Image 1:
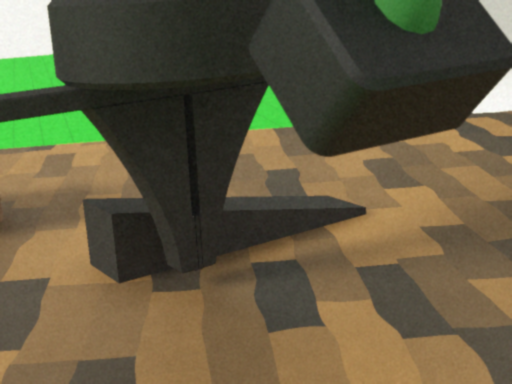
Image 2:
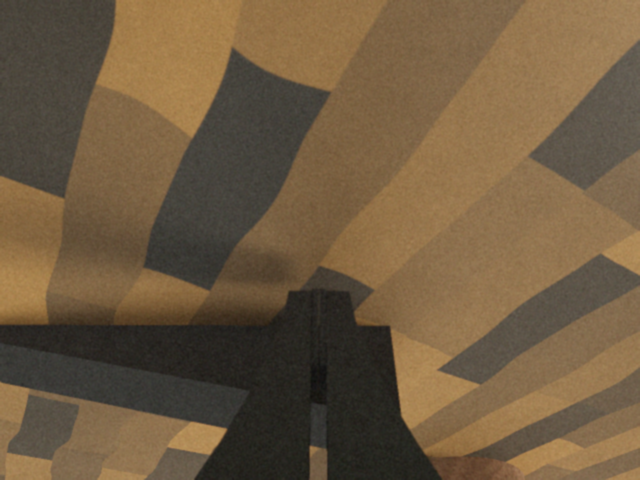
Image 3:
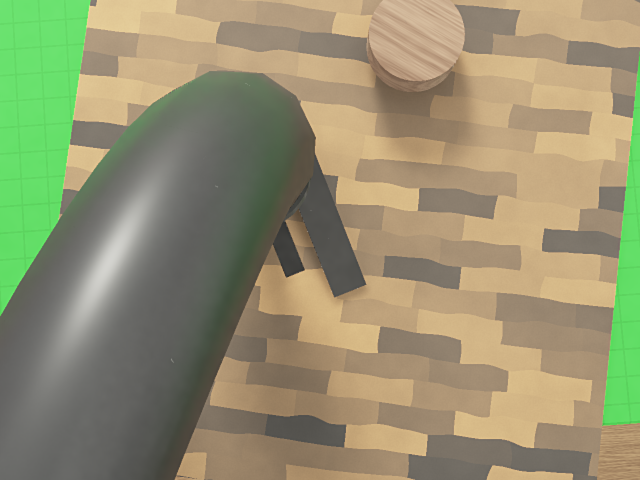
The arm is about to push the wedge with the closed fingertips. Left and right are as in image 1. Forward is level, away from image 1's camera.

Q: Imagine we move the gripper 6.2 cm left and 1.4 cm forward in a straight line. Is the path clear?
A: No.
